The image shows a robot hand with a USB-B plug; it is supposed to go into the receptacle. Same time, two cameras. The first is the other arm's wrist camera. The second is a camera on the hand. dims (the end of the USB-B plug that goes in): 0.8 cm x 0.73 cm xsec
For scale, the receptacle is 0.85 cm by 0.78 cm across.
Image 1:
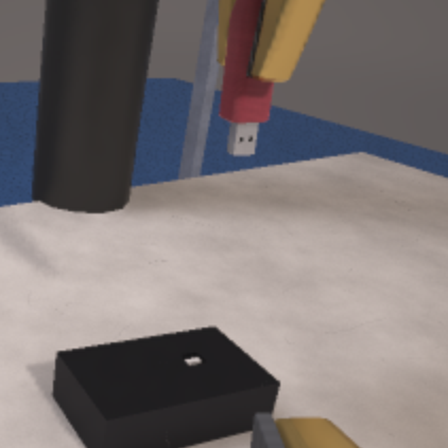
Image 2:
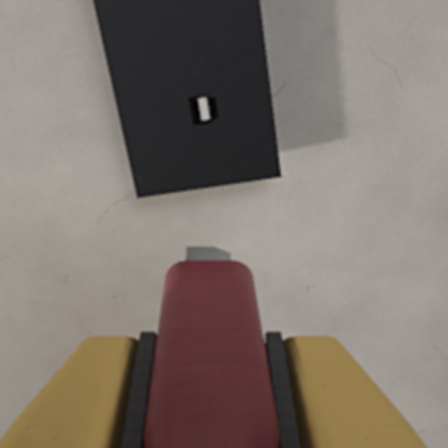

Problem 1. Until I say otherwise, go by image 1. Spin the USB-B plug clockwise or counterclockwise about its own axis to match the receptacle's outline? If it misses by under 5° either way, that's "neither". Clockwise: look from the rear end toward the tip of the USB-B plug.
Counterclockwise
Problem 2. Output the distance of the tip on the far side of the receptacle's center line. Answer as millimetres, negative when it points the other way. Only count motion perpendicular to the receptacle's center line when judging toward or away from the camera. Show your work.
Image 1: tip at (238, 152), receptacle at (192, 358)
Image 2: tip at (208, 267), receptacle at (203, 109)
Let g be the gap along the axis, d the offset away from image 1's camera, and s the offset to the right in image 1
s ≈ 1.9 mm
In image 1 it looks 73.9 mm out along the axis: 0.85 g + 0.52 d = 73.9
In image 2 it looks 1.5 mm across the axis (right is positive): 0.88 d - 0.48 s = 1.5
Solving: g = 85.3 mm, d = 2.7 mm
Answer: 2.7
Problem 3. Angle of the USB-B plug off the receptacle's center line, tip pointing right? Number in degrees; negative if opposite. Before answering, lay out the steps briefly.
Tip at (238, 152)
30 mm back along its center line: (250, 64)
If it were straight, that would be at (256, 64)
The difference has a component of 6.2 px left
At about 3.07 px/mm, that's 6.2 / 3.07 = 2.0 mm
Its rear end leans asin(2.0 / 30) = 4° that way, so its tip points right
Answer: 4
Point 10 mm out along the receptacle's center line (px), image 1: (197, 337)
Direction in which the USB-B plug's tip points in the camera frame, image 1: [-0.03, 0.90, 0.43]
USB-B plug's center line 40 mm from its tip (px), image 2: (211, 431)
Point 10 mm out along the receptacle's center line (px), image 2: (203, 119)
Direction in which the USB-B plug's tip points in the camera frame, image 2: [-0.01, -0.32, 0.95]
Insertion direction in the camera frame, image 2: [0.00, -0.39, 0.92]
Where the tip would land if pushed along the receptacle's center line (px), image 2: (208, 119)
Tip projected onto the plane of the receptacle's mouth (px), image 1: (198, 356)
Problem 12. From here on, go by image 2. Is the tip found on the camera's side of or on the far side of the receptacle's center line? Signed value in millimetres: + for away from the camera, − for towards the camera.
3.0
